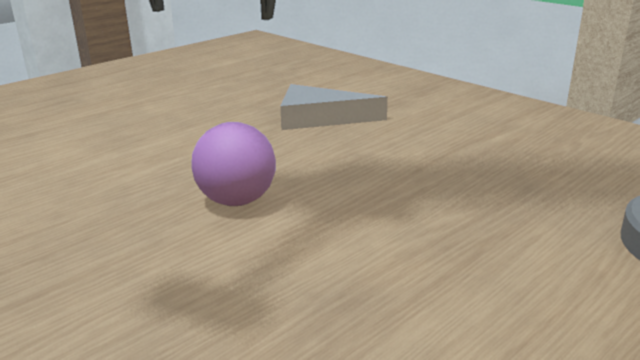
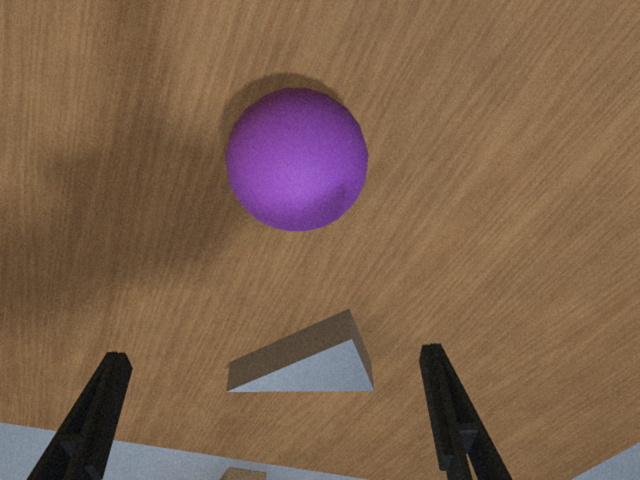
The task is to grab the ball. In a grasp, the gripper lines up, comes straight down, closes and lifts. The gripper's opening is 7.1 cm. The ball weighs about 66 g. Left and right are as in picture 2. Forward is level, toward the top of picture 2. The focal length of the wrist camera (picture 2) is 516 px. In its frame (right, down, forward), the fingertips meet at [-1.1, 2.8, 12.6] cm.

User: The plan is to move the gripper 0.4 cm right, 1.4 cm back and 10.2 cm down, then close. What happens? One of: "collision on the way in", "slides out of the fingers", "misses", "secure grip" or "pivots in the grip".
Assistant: secure grip
